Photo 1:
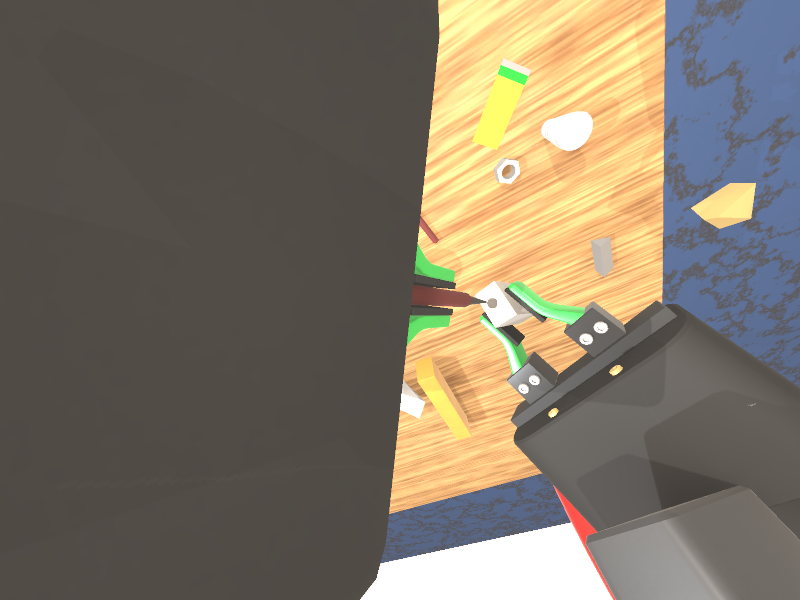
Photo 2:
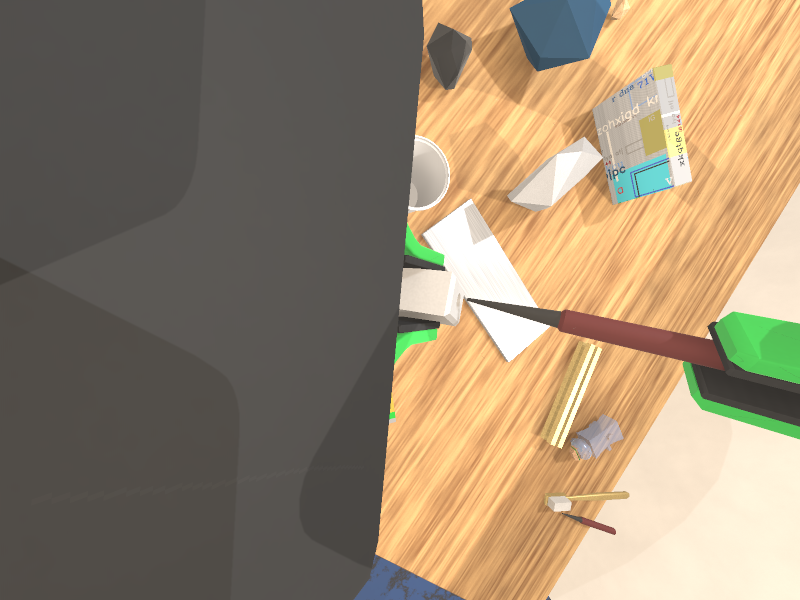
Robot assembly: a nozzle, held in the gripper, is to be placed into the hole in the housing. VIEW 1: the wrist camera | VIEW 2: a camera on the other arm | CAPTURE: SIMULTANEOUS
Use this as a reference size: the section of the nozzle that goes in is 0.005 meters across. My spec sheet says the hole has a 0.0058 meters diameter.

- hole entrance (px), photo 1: (492, 303)
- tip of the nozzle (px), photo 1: (486, 302)
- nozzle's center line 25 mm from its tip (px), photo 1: (466, 300)
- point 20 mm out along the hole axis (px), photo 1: (474, 303)
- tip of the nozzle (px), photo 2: (467, 299)
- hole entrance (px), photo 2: (458, 301)
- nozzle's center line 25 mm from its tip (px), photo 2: (550, 317)
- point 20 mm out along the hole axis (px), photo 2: (524, 310)
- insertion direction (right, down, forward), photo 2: [-0.92, -0.14, 0.38]
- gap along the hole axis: 2 mm
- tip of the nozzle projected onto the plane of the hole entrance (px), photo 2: (460, 298)
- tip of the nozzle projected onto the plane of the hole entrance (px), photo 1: (488, 302)
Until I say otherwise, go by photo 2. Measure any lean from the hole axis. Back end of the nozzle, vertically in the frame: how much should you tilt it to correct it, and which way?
5.1°, up
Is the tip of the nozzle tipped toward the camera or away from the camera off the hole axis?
away
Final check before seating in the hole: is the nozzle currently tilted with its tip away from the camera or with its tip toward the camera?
It is tilted with its tip 2.3° away from the camera.
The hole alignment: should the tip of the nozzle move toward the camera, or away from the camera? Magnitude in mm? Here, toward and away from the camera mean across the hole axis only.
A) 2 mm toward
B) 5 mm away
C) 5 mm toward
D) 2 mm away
A
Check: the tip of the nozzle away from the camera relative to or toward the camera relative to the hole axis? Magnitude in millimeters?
away, 2 mm
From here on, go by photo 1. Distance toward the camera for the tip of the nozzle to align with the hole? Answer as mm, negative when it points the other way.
2
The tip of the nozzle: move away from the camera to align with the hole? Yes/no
no
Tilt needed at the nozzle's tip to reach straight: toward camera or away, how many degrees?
Toward, 5.2°
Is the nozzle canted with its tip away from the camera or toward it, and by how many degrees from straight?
Tip away from the camera, 5.2°
